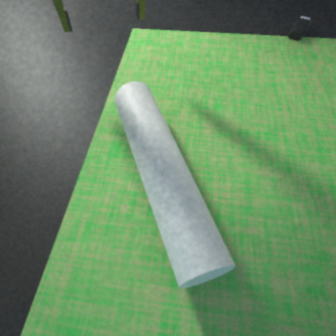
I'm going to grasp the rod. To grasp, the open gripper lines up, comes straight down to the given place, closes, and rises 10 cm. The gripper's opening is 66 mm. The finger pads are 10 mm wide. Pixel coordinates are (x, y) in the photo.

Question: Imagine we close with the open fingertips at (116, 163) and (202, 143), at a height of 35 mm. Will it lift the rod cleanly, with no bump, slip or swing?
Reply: No
